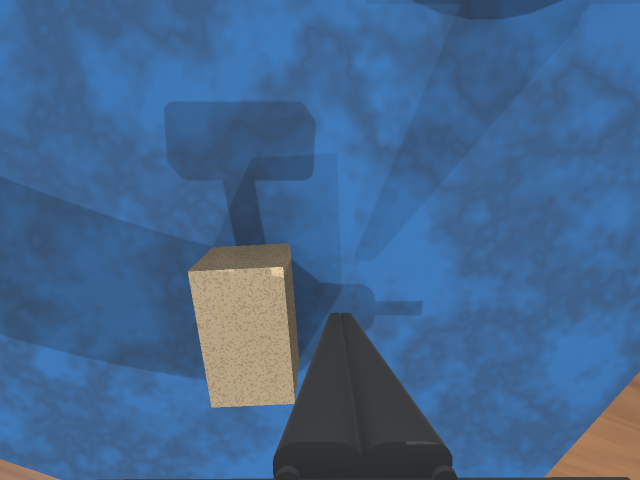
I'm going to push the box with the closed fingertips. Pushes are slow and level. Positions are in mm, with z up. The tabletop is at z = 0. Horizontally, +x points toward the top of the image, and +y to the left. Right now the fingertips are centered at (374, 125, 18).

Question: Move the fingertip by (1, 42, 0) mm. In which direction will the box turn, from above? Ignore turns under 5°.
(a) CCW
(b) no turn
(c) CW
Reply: a
